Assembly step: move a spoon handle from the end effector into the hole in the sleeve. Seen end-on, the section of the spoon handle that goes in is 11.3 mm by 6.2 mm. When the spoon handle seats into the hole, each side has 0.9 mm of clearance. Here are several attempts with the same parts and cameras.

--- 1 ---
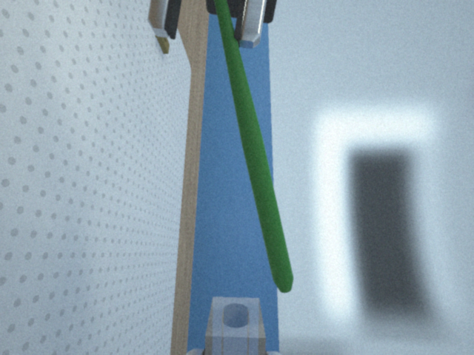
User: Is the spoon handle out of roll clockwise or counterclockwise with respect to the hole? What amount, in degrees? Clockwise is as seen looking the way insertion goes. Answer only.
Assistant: 1° clockwise
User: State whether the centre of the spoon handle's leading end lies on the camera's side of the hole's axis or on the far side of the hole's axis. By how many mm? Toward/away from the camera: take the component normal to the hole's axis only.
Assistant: 5.0 mm to the far side

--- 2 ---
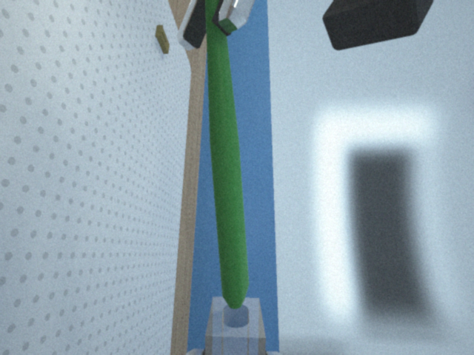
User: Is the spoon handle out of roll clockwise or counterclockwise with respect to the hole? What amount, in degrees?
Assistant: 19° clockwise
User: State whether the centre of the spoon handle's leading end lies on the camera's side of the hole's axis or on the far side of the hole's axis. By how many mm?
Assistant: 2.4 mm to the camera's side

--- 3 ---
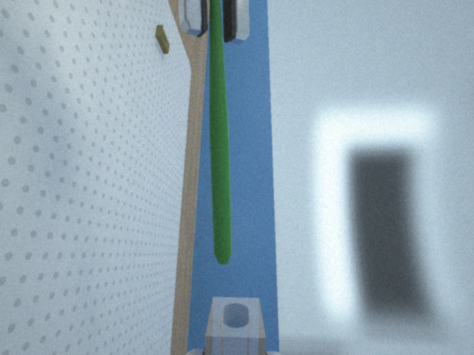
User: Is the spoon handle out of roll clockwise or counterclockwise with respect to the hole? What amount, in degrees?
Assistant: 0°
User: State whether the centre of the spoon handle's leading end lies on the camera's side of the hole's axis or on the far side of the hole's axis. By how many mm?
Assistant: 14.3 mm to the far side

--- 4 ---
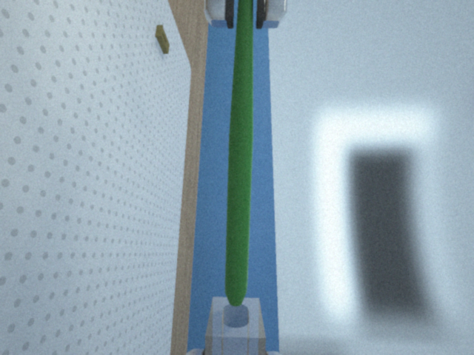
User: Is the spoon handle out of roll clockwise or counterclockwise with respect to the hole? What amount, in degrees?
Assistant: 5° clockwise
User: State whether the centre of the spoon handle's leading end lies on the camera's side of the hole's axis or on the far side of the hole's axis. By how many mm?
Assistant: 2.6 mm to the camera's side

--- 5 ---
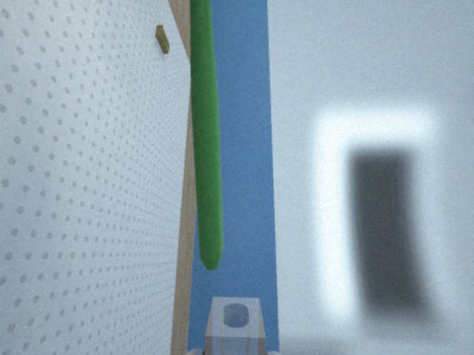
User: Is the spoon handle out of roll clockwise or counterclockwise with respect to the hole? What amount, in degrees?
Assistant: 6° clockwise
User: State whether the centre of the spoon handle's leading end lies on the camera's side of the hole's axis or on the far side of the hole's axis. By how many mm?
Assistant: 0.2 mm to the camera's side

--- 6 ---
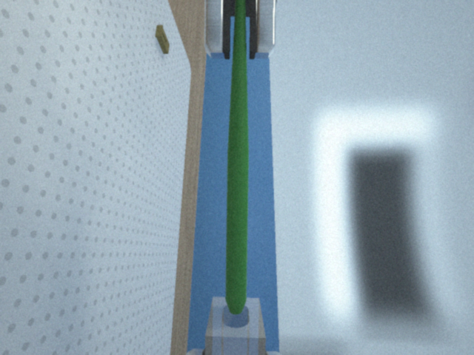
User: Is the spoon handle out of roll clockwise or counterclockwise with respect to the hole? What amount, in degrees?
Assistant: 0°
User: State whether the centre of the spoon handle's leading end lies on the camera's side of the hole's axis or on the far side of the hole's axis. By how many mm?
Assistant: 0.0 mm

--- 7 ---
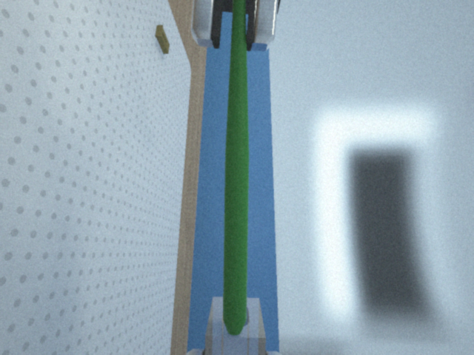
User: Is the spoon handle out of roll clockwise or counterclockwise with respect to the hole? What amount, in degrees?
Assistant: 1° counterclockwise
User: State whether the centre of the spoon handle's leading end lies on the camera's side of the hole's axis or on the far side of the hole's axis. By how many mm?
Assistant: 7.8 mm to the camera's side

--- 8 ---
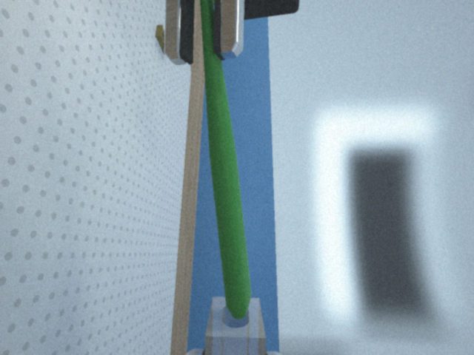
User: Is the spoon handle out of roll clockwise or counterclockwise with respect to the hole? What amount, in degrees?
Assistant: 16° clockwise
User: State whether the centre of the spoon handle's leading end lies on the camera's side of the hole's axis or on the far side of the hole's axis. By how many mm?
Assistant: 1.4 mm to the camera's side
